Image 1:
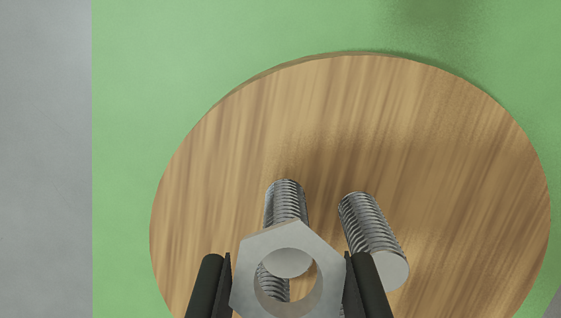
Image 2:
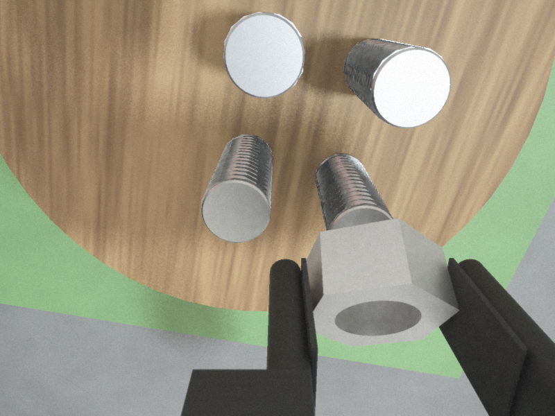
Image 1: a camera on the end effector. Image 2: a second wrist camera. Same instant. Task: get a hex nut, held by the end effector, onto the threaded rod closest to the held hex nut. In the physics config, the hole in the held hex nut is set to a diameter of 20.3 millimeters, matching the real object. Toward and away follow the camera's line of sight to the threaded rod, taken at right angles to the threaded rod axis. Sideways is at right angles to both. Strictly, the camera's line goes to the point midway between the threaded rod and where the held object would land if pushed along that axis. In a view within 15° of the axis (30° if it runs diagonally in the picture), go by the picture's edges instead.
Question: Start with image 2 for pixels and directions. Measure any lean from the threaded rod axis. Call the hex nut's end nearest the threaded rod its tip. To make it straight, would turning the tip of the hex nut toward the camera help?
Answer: No

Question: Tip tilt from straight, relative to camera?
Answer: 25° toward the camera.

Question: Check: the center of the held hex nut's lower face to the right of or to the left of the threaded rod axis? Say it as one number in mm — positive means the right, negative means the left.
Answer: -1

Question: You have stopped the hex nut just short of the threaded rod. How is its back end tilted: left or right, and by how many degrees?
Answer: Left, 11°

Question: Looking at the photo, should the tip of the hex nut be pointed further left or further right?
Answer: It should be pointed further left.

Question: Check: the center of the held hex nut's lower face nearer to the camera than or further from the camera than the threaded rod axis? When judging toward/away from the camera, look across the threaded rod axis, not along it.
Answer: further

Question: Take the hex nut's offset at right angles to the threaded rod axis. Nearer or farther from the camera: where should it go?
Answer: nearer

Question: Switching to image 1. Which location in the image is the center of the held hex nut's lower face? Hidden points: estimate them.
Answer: [287, 271]

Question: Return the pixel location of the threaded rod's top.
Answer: [286, 257]

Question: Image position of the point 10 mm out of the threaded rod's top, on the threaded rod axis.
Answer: [287, 276]

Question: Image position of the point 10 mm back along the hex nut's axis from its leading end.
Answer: [287, 277]

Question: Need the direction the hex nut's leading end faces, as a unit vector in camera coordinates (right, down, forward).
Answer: [0.01, 0.11, 0.99]

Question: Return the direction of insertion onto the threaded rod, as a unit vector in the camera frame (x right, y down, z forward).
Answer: [0.01, -0.36, 0.93]

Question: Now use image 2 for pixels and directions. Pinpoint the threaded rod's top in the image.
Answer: [362, 237]

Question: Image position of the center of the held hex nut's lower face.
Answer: [368, 258]

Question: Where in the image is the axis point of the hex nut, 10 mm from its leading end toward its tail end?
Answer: [373, 292]

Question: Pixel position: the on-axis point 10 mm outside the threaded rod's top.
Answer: [369, 255]

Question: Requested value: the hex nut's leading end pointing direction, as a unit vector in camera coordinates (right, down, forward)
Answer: [0.02, -0.78, 0.62]

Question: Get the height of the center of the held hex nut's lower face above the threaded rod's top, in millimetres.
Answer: 9

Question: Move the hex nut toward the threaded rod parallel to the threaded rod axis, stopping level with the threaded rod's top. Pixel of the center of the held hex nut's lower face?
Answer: [362, 241]

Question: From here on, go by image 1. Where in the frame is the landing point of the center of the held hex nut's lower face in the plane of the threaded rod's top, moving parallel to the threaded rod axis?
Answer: [286, 254]
